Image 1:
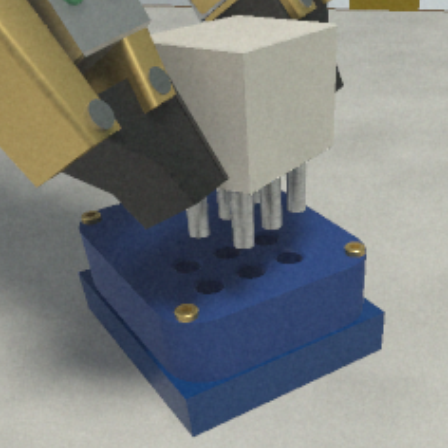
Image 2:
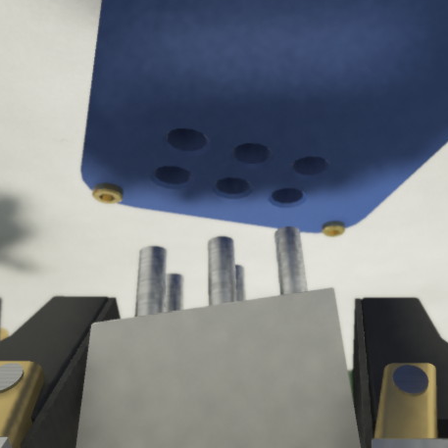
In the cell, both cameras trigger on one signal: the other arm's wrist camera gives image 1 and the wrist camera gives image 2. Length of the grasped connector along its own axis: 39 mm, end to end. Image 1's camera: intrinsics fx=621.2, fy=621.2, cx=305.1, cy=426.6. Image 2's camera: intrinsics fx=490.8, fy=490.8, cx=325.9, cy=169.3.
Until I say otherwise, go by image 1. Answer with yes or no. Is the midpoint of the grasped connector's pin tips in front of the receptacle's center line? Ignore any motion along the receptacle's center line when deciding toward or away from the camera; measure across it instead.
yes

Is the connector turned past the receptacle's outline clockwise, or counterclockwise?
counterclockwise

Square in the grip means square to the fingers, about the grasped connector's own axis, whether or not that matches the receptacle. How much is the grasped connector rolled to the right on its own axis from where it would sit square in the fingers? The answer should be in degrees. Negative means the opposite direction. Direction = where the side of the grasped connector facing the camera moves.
+1

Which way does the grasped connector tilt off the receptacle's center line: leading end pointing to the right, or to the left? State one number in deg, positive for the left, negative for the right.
+1

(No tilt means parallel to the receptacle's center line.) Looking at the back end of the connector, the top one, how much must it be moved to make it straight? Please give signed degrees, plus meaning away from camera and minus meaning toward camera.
-4°

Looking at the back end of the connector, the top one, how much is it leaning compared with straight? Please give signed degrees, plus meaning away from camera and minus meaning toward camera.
+4°
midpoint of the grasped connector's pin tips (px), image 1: (249, 220)
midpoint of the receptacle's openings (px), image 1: (238, 260)
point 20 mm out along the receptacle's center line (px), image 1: (231, 185)
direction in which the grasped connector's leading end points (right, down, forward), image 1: [-0.01, 0.76, 0.65]
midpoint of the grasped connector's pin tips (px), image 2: (227, 256)
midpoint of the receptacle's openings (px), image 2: (241, 173)
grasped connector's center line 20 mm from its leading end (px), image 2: (230, 365)
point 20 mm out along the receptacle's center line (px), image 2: (239, 270)
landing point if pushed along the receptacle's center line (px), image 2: (229, 192)
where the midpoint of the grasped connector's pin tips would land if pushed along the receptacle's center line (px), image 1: (253, 273)

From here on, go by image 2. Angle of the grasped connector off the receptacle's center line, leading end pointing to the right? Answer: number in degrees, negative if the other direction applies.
-4

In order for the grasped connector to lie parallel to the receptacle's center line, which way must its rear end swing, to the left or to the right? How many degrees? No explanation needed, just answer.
4° left
